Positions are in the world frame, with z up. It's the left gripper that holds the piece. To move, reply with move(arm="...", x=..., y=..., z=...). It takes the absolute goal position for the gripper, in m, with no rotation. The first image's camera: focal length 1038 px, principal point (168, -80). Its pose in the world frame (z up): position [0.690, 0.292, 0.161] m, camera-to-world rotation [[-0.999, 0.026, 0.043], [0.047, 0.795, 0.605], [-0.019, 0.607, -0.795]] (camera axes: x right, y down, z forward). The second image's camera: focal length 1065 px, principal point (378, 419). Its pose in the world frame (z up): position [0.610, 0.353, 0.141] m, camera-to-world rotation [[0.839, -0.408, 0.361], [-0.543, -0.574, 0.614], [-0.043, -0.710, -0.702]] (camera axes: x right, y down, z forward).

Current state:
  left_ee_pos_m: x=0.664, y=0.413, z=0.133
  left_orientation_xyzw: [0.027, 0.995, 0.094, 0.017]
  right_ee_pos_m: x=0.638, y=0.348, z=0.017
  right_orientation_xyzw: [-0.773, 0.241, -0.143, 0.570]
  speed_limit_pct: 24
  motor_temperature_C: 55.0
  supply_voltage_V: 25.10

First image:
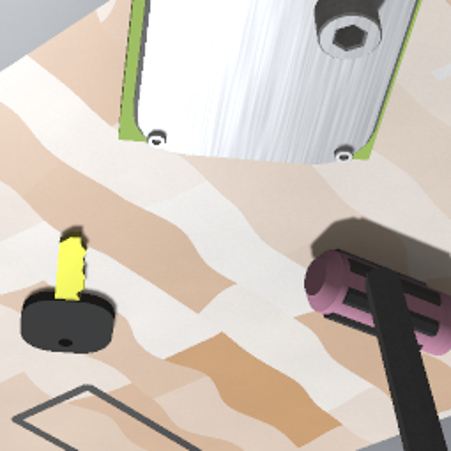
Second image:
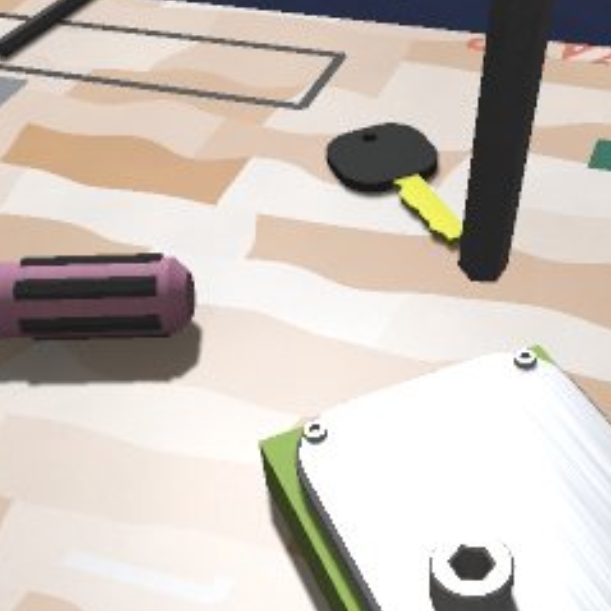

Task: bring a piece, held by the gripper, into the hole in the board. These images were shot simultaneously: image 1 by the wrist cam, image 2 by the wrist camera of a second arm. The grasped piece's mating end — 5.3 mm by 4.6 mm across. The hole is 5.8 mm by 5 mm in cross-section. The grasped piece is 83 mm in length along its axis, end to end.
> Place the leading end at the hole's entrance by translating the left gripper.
move(arm="left", x=0.663, y=0.412, z=0.085)
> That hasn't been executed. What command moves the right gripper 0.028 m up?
move(arm="right", x=0.638, y=0.348, z=0.045)
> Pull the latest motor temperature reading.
55.0 C
